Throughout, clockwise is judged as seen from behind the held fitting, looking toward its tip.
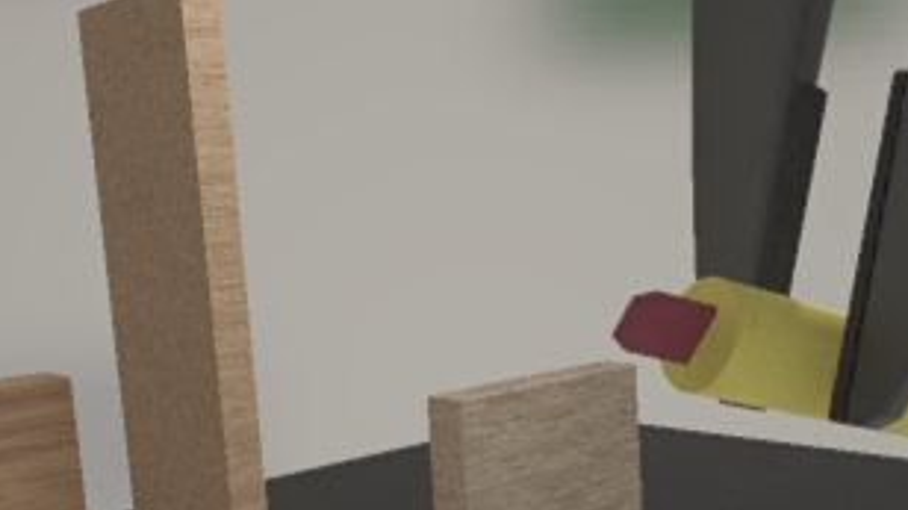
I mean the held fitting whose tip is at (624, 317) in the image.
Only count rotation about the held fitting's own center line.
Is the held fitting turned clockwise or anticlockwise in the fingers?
anticlockwise
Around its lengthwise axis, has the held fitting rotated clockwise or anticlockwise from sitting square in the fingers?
anticlockwise
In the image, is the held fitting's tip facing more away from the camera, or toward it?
toward
